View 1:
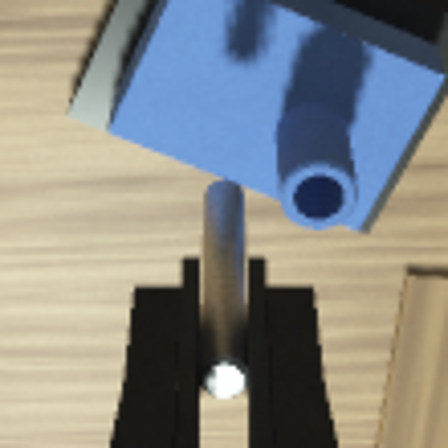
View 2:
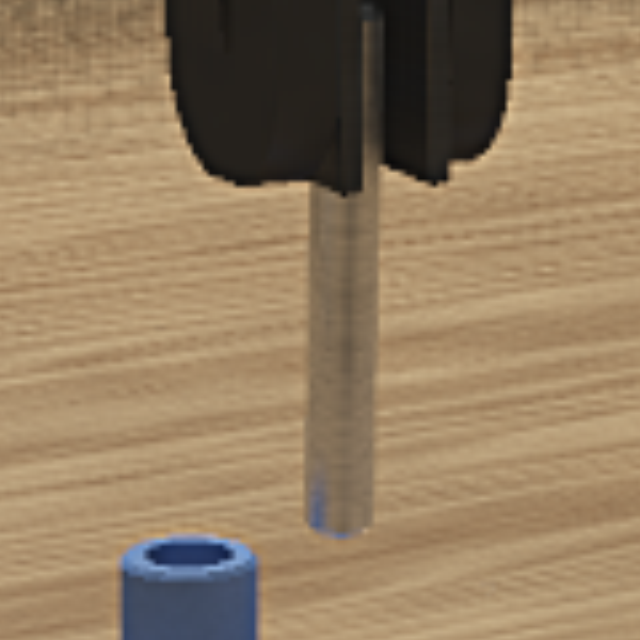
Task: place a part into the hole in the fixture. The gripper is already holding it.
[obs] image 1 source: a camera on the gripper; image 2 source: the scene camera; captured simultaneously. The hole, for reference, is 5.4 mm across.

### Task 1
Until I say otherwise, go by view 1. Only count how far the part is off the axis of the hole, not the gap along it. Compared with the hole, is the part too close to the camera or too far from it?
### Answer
Too close

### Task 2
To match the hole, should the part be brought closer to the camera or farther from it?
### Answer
Farther

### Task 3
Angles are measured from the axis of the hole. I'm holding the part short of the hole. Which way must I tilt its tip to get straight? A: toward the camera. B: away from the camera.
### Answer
A

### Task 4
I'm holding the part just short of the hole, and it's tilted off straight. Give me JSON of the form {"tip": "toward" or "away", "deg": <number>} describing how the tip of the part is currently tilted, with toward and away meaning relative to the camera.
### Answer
{"tip": "away", "deg": 3}

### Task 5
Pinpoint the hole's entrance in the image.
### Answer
[319, 197]

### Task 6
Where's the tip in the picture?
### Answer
[224, 195]

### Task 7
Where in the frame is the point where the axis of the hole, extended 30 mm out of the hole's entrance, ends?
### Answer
[339, 375]

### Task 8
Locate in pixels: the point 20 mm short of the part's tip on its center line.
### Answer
[224, 297]

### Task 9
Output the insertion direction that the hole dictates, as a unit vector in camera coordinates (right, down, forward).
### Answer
[0.00, -0.44, 0.90]

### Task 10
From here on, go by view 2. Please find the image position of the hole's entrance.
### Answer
[188, 554]

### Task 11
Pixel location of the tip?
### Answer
[339, 528]

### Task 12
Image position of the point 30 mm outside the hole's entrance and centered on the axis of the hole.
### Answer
[181, 67]

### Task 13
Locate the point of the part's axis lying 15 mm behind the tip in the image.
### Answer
[343, 295]

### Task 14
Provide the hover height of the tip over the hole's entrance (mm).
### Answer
0.2

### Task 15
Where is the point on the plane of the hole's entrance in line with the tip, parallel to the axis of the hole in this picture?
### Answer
[339, 532]

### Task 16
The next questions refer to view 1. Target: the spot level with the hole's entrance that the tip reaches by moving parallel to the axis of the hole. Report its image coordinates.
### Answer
[224, 194]

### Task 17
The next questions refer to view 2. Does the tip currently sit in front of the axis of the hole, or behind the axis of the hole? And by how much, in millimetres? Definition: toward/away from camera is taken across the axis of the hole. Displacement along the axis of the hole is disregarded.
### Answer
4.2 mm behind

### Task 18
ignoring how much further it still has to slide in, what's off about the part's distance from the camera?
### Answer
it's too far

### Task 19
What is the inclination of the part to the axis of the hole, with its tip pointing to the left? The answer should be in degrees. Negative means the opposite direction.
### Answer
1

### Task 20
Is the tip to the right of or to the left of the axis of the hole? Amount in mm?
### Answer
9.1 mm right

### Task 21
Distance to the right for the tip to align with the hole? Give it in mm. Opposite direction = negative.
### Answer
-9.1
